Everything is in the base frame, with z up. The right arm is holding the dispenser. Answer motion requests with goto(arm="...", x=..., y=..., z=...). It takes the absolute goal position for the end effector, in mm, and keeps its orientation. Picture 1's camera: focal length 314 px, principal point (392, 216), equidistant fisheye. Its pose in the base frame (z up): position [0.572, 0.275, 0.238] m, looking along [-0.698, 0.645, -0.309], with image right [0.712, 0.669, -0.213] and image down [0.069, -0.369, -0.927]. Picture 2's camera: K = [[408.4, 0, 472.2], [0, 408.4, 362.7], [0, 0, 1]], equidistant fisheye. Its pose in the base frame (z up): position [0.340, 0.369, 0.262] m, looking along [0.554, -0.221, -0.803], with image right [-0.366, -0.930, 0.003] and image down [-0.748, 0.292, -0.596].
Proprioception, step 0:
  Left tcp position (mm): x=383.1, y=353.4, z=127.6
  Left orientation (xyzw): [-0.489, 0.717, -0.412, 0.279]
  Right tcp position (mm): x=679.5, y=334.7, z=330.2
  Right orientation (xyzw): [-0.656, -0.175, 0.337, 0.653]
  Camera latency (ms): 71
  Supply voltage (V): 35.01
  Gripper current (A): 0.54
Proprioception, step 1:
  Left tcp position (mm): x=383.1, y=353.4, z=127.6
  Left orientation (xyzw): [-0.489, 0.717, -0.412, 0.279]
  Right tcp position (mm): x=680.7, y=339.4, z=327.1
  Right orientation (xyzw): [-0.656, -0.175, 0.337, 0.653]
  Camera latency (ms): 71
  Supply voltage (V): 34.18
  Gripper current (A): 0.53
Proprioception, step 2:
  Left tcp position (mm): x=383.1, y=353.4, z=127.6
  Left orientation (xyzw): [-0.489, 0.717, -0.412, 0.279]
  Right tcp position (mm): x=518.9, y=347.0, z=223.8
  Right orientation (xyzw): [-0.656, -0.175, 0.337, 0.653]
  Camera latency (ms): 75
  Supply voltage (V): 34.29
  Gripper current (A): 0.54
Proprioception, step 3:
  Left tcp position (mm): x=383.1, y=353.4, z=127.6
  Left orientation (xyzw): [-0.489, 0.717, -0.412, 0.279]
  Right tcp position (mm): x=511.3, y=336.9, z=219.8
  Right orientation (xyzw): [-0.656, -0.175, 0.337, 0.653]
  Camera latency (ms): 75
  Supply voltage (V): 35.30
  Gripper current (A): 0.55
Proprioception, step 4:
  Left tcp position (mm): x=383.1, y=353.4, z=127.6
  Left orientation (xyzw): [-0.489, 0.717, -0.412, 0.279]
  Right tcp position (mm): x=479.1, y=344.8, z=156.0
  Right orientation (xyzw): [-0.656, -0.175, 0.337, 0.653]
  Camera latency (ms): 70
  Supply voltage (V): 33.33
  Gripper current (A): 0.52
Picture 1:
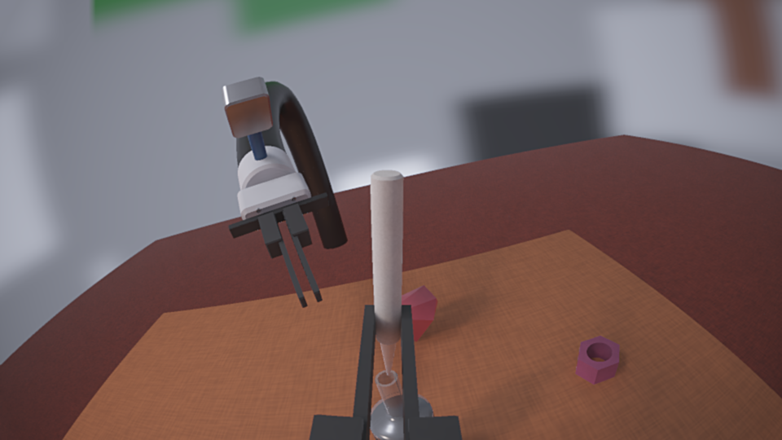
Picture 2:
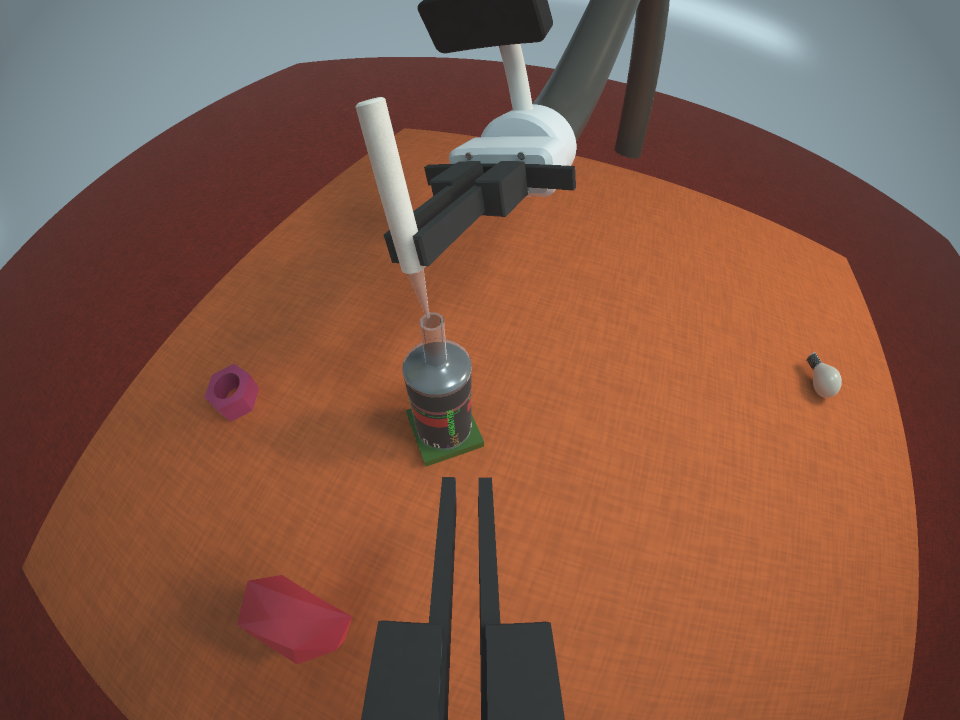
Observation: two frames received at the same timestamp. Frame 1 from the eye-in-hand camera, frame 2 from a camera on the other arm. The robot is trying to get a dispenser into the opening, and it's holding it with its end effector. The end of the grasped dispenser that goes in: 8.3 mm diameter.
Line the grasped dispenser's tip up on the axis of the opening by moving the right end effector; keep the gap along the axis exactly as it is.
goto(arm="right", x=478.0, y=343.5, z=156.0)
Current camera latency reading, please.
70 ms
